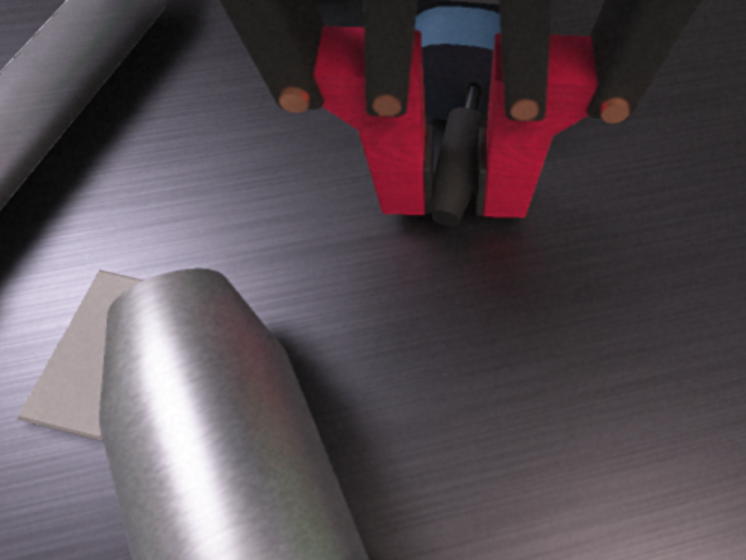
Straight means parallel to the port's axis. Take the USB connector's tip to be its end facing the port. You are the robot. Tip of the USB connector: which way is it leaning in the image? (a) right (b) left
a
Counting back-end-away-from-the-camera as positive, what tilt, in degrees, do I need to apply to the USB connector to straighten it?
-6 degrees
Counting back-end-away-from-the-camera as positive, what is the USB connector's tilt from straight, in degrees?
6 degrees
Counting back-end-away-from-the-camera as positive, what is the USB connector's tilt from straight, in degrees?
6 degrees
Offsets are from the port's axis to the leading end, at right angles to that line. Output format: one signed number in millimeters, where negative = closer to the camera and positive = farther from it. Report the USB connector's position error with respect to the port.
-0.9
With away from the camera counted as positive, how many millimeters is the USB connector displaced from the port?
-0.9 mm
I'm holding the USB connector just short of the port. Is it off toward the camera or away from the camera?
It's off toward the camera.
